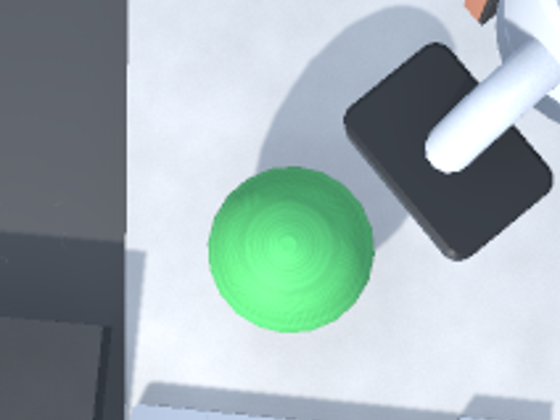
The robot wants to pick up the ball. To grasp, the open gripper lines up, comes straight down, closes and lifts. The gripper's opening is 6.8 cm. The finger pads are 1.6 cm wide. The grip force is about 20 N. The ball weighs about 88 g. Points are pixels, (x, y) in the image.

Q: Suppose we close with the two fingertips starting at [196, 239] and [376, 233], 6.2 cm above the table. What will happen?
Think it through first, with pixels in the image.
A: Way in: clear.
The fingers overlap it by 0.4 cm from their tips.
They meet a corner or a slope.
That's too steep for friction to hold.
Answer: It slips out of the fingers as they lift.
